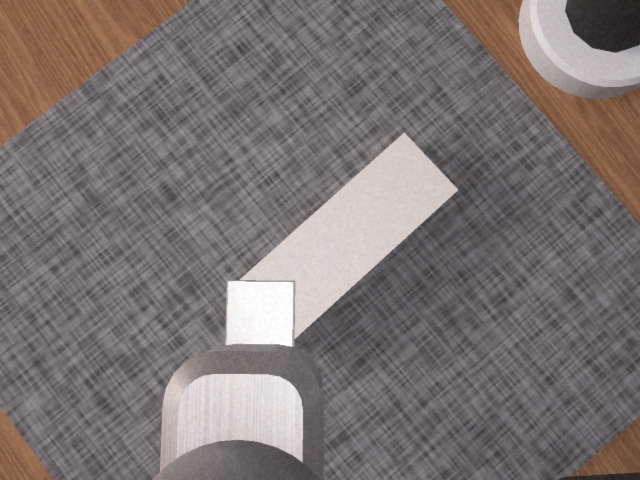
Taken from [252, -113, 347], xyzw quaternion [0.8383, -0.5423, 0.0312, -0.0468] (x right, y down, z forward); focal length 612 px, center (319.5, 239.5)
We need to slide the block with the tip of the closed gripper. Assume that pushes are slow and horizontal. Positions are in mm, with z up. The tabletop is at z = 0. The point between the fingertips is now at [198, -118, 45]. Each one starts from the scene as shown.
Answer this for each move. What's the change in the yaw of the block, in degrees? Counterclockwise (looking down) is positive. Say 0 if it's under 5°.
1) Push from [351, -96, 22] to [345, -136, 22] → -22
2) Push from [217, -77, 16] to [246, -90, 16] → 0
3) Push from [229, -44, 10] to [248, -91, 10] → 11
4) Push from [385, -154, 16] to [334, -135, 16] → 0
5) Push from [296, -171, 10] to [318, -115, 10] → 29
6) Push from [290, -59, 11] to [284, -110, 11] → 22
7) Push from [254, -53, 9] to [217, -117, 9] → 37
